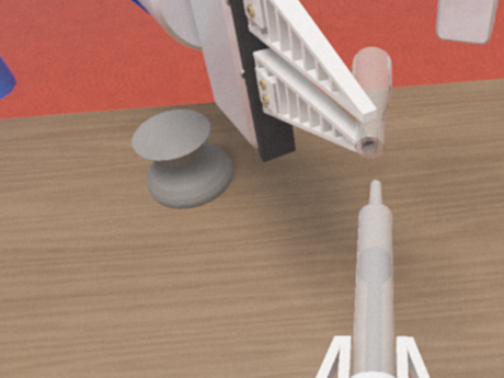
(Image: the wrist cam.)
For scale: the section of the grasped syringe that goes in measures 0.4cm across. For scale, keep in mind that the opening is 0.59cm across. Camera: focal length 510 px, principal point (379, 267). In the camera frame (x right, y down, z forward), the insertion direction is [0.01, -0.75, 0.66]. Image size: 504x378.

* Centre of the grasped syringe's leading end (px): (376, 184)
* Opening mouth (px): (369, 147)
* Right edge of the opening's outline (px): (378, 148)
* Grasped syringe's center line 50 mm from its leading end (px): (374, 310)
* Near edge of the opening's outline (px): (369, 140)
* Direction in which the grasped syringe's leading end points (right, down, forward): [0.01, -0.75, 0.66]
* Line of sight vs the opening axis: 36°
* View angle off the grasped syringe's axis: 40°
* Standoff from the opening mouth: 23.3 mm
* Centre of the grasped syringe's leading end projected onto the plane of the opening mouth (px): (376, 141)

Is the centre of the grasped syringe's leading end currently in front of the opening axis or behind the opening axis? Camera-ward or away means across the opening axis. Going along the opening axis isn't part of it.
In front
